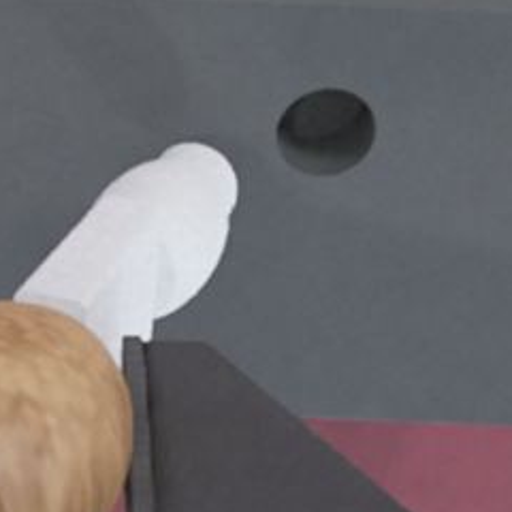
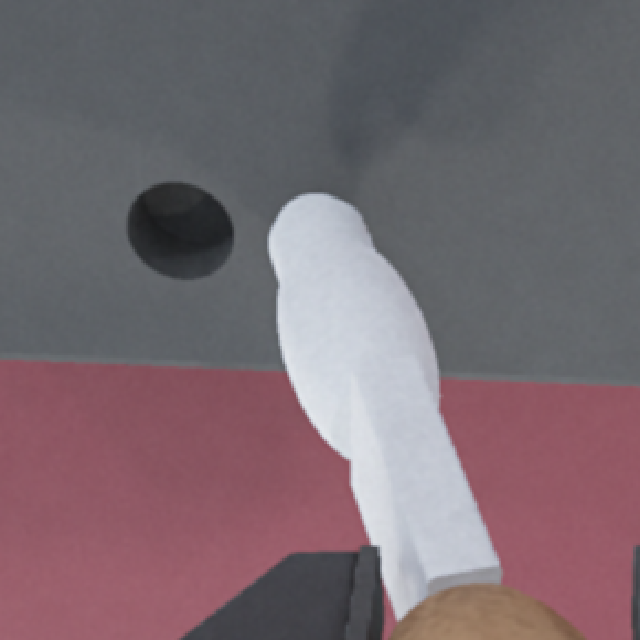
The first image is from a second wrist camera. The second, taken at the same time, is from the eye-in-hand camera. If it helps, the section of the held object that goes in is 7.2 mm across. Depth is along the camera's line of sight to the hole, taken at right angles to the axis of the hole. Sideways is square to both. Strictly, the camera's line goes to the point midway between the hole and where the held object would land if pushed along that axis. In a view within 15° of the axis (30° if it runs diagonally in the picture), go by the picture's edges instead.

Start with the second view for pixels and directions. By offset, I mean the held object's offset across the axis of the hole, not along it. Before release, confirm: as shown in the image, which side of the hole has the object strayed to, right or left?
Right
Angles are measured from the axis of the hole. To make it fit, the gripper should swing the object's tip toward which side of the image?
Right
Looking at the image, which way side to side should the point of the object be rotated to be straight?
Right
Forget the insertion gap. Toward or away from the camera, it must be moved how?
Away from the camera
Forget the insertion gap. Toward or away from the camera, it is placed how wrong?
Too much toward the camera
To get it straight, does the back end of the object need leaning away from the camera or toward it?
Toward the camera
